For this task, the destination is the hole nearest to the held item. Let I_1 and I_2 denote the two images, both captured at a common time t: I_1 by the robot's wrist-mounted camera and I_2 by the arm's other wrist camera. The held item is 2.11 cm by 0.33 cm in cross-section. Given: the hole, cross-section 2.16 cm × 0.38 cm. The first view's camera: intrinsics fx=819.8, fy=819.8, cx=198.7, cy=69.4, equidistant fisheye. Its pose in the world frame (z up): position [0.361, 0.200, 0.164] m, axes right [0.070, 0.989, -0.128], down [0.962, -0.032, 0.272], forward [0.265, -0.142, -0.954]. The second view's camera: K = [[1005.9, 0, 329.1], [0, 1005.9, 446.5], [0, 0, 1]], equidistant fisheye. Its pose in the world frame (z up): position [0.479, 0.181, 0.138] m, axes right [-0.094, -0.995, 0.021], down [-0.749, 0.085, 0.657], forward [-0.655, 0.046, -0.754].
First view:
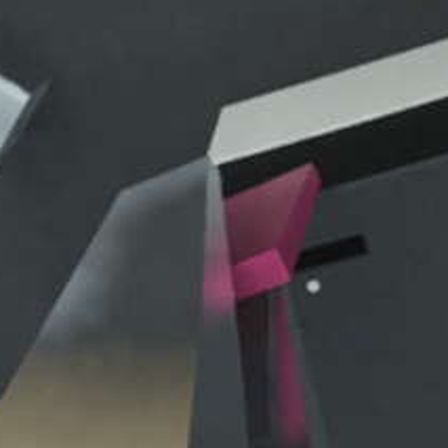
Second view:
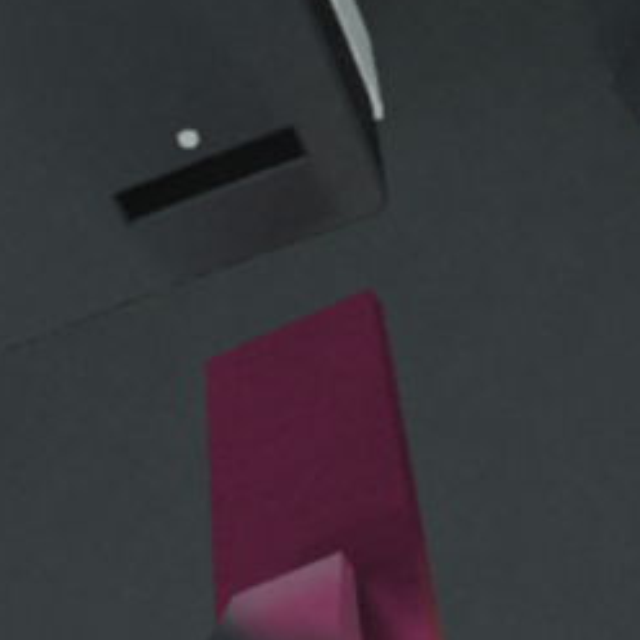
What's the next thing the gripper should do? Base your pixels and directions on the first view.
Swing the held item's tail end 5° right and 13° farther from the camera, pivoting on its tip. Twist it 8° clockwise, as seen from its tail end. Shift the held item 9.1 mm right and 15.5 mm farther from the camera. Then slide it straight in.
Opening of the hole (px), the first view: [305, 261]
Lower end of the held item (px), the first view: [255, 197]
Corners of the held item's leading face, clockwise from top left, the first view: [193, 213], [312, 162], [320, 181], [201, 231]
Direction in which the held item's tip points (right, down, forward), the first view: [0.20, -0.04, 0.98]
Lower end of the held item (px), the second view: [291, 332]
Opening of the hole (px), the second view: [208, 177]
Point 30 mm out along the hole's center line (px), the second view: [181, 328]
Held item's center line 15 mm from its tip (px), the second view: [303, 439]
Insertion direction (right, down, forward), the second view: [-0.02, -0.66, 0.75]
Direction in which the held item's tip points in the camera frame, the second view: [-0.10, -0.81, 0.58]
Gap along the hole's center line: 8.2 mm
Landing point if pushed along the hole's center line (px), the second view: [292, 293]
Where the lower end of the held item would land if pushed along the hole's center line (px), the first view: [259, 177]

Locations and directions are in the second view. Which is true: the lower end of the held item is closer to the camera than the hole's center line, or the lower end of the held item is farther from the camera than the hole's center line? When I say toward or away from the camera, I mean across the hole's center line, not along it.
Farther

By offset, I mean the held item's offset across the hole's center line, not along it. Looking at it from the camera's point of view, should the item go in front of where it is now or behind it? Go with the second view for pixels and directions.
front
